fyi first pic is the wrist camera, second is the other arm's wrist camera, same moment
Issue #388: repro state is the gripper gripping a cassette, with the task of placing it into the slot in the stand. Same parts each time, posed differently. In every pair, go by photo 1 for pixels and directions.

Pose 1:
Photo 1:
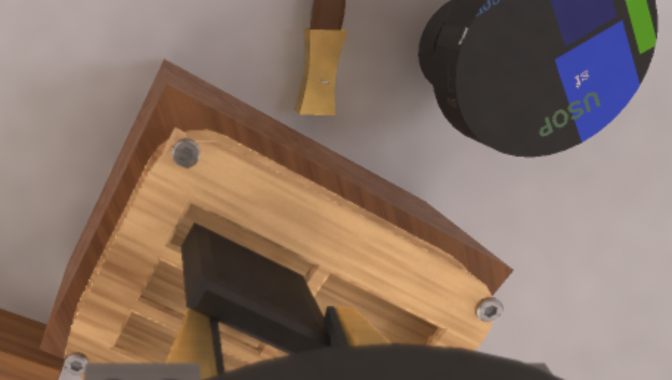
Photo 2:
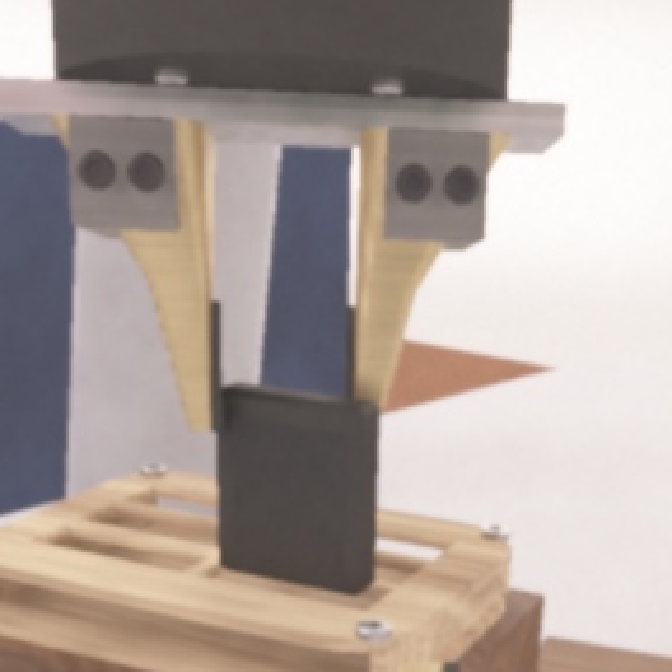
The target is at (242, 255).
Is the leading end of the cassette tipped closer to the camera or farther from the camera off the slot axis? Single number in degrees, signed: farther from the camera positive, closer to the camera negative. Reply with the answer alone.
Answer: 0
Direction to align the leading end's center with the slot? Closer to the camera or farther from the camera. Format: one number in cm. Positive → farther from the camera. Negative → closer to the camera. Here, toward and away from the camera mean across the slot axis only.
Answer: -0.1
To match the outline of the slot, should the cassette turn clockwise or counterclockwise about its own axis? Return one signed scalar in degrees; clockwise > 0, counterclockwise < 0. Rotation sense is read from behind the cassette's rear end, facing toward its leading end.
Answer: 0
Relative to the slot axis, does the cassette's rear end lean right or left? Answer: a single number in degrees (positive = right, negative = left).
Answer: 0
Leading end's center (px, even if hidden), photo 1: (241, 259)

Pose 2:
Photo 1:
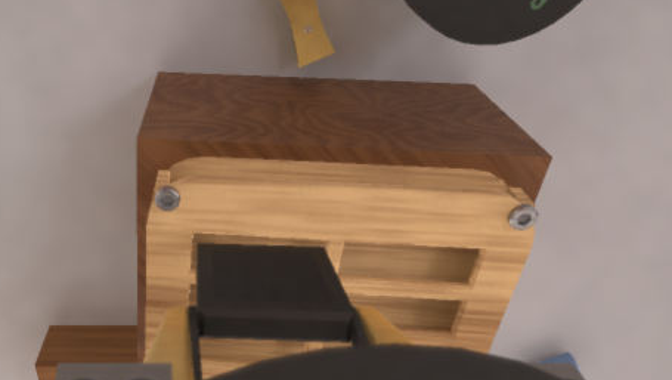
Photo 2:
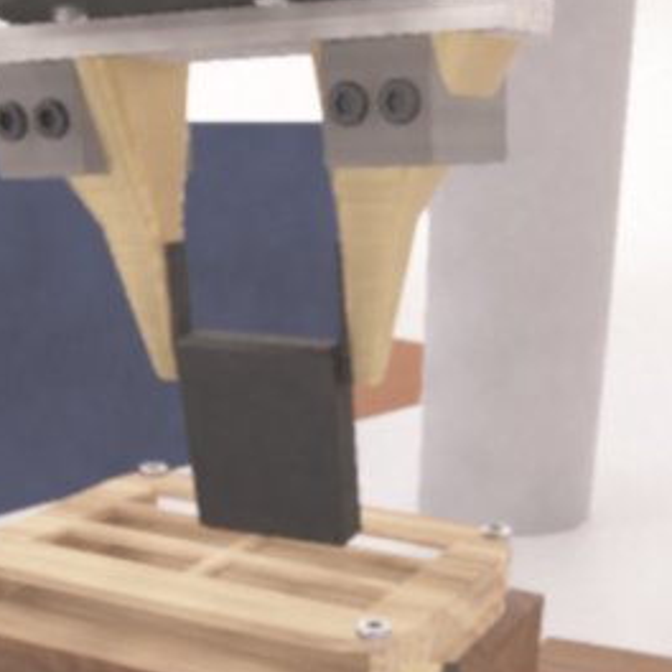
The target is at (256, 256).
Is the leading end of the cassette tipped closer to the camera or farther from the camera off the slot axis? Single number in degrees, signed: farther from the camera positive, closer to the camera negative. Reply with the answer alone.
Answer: 7
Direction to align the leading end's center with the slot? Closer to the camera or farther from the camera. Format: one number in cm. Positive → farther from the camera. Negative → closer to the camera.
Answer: 0.7
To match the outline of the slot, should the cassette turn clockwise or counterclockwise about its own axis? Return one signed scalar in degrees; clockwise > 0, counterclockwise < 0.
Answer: 1
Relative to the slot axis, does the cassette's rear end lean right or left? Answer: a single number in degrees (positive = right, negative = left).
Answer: 3
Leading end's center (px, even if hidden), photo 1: (258, 255)

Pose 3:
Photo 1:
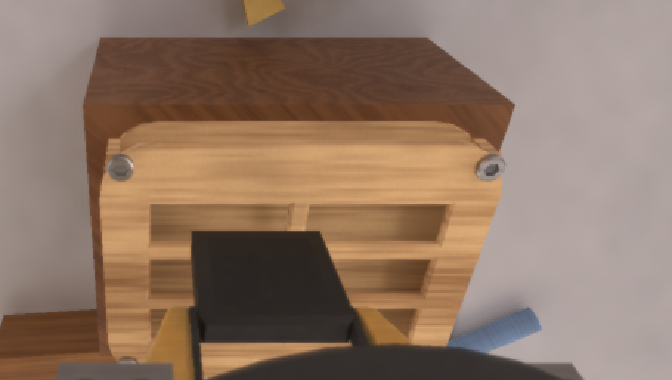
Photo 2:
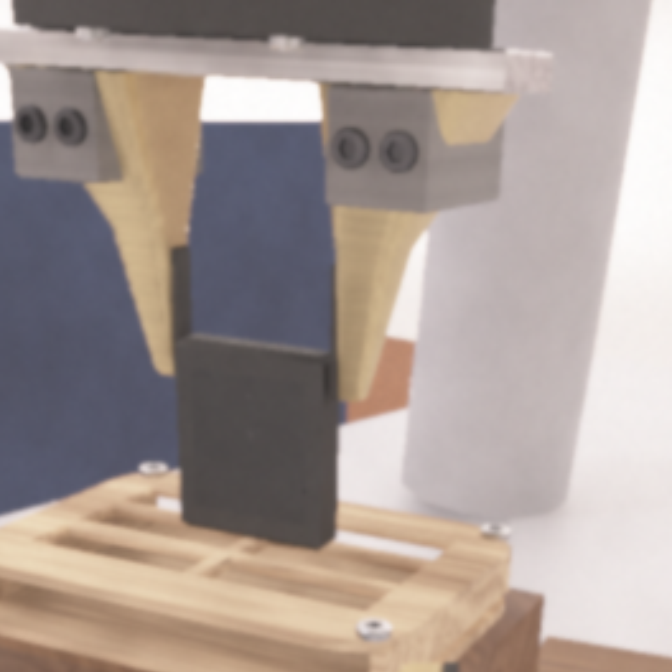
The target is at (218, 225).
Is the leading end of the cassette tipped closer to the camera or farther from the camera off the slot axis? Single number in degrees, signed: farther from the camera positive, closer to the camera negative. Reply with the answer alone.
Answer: 0
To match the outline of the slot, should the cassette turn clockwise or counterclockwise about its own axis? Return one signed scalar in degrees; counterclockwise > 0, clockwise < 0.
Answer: 0
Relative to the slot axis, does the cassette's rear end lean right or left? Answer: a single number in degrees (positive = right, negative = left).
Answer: 0
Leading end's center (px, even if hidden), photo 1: (253, 240)
